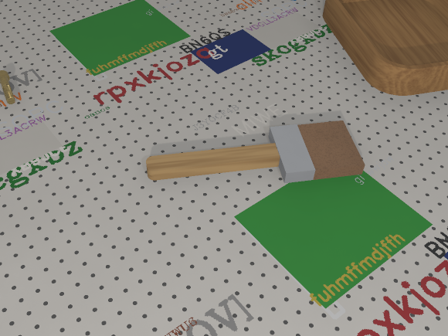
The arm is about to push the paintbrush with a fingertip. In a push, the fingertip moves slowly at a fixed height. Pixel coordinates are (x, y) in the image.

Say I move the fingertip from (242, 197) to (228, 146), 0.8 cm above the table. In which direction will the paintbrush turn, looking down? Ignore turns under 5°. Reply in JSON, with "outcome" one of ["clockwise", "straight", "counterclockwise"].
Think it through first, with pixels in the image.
In the image, it goes mostly up.
The center of mass is at (277, 154).
The push's line passes left of the center of mass.
Pushing up, left of the center of mass, turns it clockwise.
Answer: {"outcome": "clockwise"}
